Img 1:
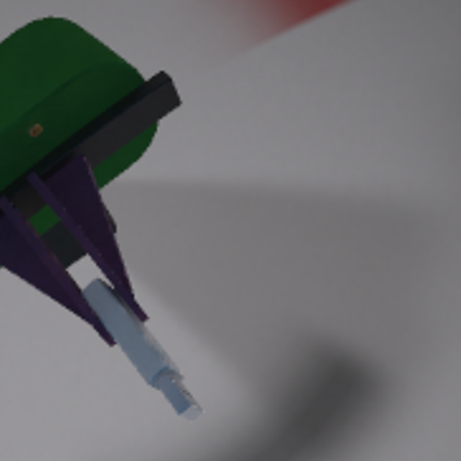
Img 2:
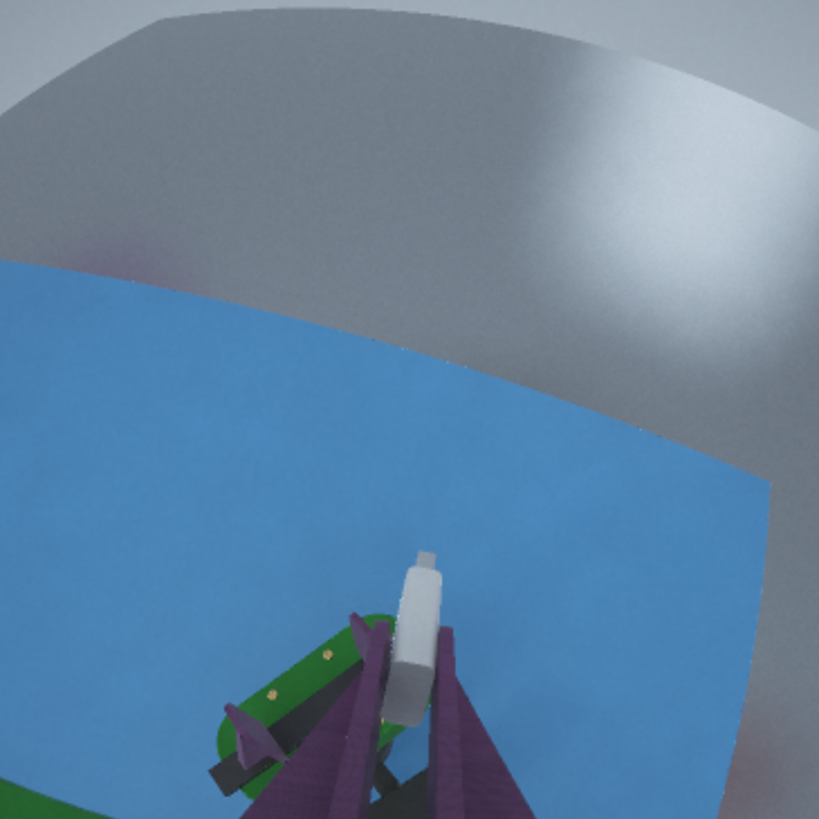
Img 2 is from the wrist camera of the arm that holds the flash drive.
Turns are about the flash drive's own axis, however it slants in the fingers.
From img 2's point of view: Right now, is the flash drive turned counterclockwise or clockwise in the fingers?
clockwise

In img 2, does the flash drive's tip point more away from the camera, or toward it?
away

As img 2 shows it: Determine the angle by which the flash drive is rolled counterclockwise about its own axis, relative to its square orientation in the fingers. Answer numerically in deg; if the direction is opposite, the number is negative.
-7
